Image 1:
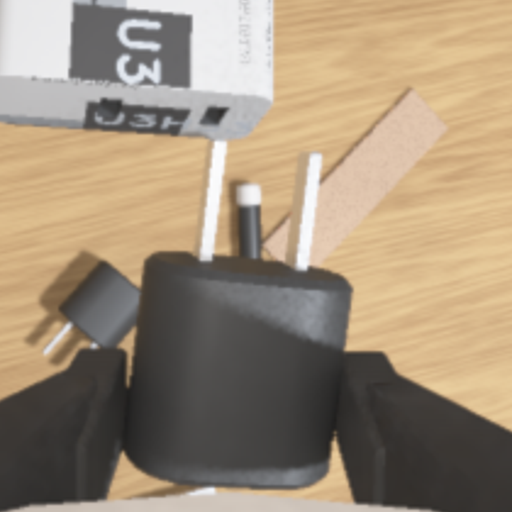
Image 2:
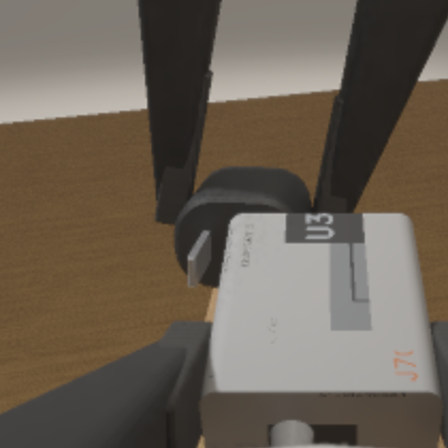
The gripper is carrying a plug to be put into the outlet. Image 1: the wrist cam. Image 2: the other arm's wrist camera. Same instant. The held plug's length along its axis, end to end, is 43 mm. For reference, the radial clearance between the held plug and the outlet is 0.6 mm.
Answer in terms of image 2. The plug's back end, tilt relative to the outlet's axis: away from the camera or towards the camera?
Away
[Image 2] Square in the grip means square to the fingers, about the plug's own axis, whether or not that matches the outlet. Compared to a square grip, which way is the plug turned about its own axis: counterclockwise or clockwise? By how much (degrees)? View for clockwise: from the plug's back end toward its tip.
Clockwise, 11 degrees
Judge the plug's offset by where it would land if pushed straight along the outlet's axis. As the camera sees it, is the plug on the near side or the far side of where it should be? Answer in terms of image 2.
the far side
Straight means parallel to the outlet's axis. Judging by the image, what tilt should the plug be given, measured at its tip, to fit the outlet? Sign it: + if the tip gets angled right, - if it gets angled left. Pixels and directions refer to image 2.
5°
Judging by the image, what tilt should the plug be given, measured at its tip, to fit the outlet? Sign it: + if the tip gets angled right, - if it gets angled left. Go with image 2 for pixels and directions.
5°
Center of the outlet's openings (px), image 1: (162, 112)
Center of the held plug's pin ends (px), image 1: (264, 145)
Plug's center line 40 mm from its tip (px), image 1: (226, 442)
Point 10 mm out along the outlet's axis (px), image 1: (159, 192)
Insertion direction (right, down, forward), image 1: [0.01, -0.98, 0.22]
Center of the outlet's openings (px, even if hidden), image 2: (298, 252)
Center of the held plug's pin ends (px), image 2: (224, 274)
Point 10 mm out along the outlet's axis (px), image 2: (300, 221)
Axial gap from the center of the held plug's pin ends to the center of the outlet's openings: 1.3 mm
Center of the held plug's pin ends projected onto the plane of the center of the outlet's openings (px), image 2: (223, 279)
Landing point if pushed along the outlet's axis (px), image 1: (264, 135)
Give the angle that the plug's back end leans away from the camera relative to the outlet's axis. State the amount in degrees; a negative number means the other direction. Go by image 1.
16
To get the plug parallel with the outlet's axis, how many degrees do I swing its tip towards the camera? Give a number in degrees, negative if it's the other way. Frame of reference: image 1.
-16
